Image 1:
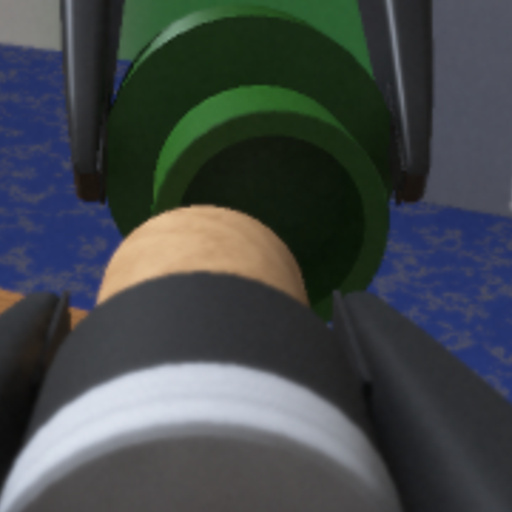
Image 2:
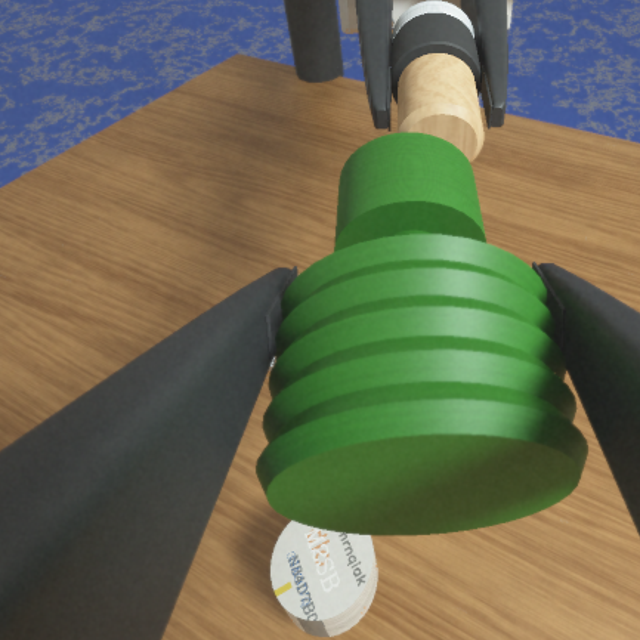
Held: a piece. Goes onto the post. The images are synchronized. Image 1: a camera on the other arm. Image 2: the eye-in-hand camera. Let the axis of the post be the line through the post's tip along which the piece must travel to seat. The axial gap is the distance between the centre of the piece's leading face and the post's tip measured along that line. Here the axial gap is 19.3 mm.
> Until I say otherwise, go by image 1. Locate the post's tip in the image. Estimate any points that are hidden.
[203, 298]
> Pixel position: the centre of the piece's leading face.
[271, 228]
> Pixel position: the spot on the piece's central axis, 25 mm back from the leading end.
[256, 184]
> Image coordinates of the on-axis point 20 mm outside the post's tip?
[203, 245]
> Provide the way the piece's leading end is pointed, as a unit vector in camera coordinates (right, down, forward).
[0.05, 0.28, -0.96]
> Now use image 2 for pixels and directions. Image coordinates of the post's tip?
[440, 144]
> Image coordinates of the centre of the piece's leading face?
[407, 185]
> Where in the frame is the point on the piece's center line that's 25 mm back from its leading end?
[411, 267]
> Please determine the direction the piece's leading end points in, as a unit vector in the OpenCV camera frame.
[-0.05, -0.72, 0.69]
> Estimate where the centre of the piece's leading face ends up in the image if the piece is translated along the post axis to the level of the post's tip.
[406, 137]
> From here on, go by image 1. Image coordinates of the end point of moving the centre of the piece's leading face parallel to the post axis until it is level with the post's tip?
[281, 276]
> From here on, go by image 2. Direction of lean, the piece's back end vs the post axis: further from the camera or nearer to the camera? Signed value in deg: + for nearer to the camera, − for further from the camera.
-1
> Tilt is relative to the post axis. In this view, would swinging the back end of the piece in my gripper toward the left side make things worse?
No
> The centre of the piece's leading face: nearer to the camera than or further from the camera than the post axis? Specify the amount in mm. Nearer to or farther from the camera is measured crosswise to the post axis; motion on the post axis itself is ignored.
3.0 mm nearer
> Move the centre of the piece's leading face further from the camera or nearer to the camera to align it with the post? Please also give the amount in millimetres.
3.0 mm further
